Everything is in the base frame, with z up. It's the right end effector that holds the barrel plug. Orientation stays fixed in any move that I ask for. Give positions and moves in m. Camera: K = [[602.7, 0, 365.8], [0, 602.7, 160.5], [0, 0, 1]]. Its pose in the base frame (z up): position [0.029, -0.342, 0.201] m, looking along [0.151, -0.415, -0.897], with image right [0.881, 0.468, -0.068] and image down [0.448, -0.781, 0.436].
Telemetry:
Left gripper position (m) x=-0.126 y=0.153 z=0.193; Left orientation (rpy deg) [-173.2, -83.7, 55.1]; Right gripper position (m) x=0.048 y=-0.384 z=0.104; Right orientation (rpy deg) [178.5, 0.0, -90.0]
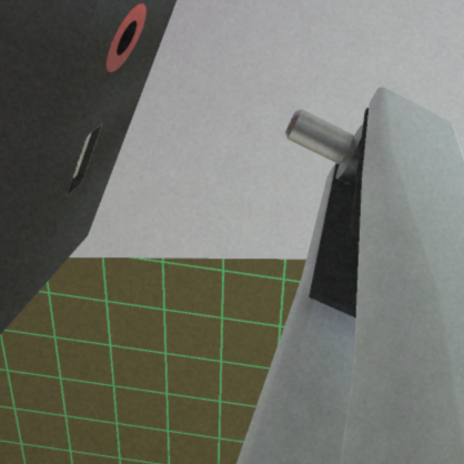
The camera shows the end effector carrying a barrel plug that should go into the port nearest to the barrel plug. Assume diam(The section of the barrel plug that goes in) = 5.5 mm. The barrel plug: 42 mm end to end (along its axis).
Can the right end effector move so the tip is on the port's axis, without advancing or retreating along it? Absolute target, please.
x=0.048 y=-0.383 z=0.105
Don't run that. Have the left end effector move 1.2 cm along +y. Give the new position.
x=-0.126 y=0.165 z=0.193
